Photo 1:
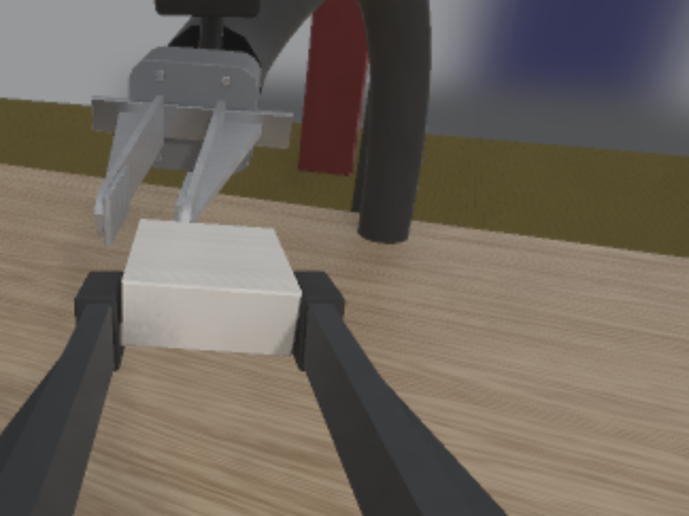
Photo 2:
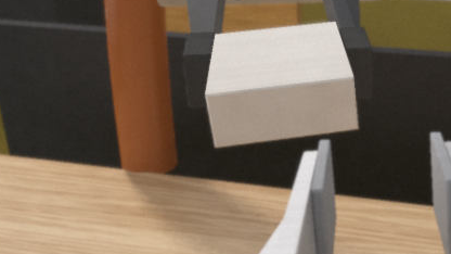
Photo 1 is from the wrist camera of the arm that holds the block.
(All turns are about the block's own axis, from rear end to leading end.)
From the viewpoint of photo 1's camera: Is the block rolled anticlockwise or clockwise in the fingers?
Clockwise

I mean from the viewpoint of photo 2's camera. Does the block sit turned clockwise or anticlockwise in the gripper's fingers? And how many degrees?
Anticlockwise, 4.3 deg

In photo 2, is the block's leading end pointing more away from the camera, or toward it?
Toward
